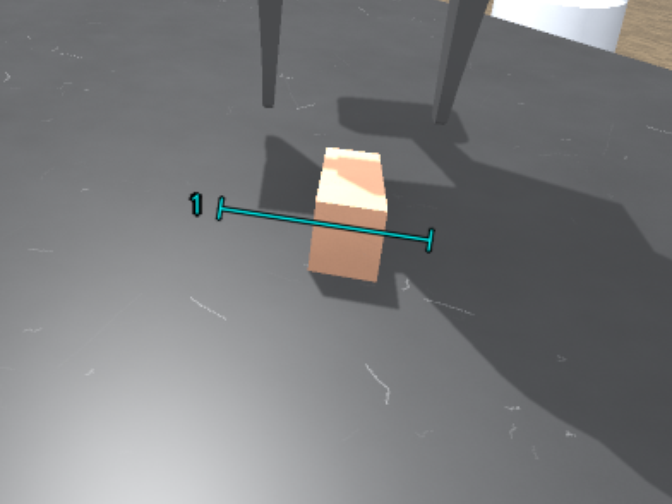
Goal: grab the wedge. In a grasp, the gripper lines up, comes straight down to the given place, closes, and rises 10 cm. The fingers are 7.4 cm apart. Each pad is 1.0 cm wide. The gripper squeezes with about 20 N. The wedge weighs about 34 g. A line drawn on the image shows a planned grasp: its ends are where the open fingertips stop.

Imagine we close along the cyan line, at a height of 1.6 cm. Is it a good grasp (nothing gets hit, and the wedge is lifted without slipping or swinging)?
Yes
